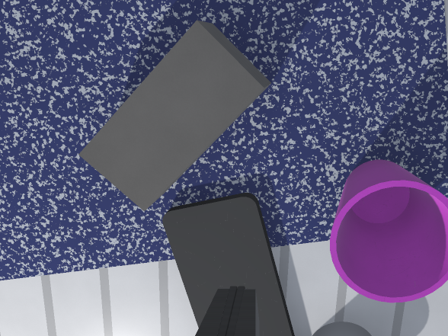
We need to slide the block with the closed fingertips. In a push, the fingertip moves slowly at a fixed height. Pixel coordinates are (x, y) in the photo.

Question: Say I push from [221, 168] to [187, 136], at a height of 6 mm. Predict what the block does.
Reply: It slides, and turns clockwise by about 15° (seen from above).
